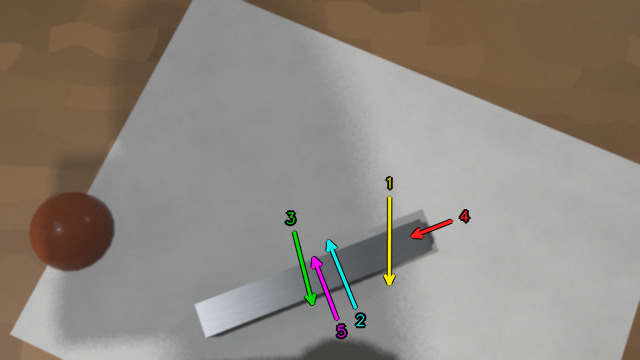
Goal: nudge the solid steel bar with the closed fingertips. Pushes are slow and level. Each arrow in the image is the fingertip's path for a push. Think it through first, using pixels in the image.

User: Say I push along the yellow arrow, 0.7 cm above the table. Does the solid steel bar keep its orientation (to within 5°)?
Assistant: Center of mass: (315, 277)
Path: (389, 197) to (389, 283)
Looking along the push, its line passes 5.9 cm left of the center of mass.
Pushing on the left turns it clockwise.
Answer: No.
